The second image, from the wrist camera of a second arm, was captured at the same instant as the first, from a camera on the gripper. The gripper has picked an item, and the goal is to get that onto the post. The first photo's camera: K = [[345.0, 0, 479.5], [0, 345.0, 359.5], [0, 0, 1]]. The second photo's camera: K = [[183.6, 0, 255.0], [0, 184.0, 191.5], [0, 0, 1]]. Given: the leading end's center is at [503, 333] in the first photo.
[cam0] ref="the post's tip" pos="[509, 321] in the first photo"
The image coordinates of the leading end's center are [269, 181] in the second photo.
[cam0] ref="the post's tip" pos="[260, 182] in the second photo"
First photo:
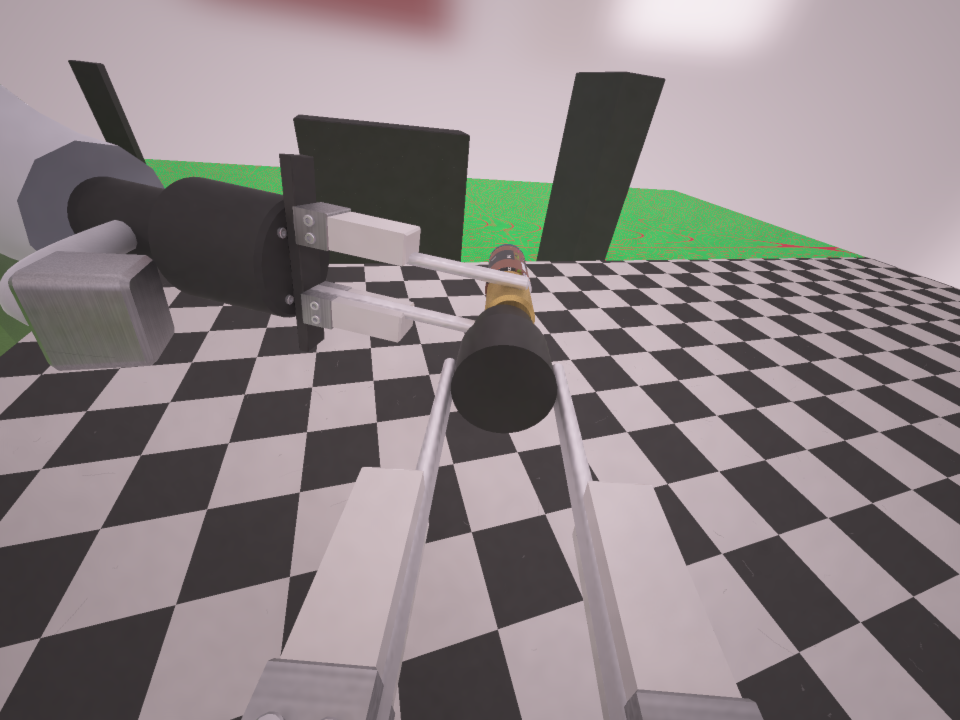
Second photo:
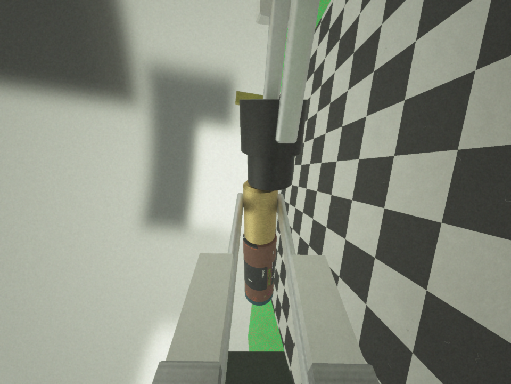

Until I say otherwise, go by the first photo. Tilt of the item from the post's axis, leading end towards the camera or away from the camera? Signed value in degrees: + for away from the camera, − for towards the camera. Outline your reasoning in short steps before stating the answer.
If it were straight, the item would be seen about 25° from end-on
It's seen about 25° from end-on
Its tail end leans 25 - 25 = 0°
Answer: 0
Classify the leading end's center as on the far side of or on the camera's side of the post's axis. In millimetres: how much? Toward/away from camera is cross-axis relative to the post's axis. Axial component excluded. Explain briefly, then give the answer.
The first photo: leading end at [503, 333], post at [509, 321]
The second photo: leading end at [269, 181], post at [260, 182]
Let g be the gap along the axis, d the offset away from the first photo's camera, and s the offset to the right in the first photo
s ≈ -2.9 mm
In the first photo it looks 5.9 mm out along the axis: 0.38 g + 0.92 d + 0.02 s = 5.9
In the second photo it looks 1.1 mm out along the axis: 0.91 g + 0.1 d + 0.4 s = 1.1
Solving: g = 1.9 mm, d = 5.7 mm
Answer: far side, 5.7 mm
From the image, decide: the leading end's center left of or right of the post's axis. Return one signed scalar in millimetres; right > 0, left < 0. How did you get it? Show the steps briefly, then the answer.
Leading end at [503, 333], post at [509, 321]
Gap along the axis ≈ 1.9 mm
Pushed straight on, it lands at [503, 332]
Its miss has a component of 6.1 px left
Scale that way ≈ 2.1 px/mm
Offset = 6.1 / 2.1 = 2.9 mm
Answer: -2.9
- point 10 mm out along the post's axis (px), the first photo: [509, 329]
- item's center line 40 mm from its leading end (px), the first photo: [503, 378]
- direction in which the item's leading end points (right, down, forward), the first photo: [0.06, -0.48, 0.87]
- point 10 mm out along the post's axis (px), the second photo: [260, 168]
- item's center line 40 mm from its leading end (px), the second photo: [272, 117]
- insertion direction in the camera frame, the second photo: [0.00, 0.89, 0.46]
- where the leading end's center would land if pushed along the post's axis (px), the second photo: [269, 183]
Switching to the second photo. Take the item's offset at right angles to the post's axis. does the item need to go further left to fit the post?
yes
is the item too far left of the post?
no
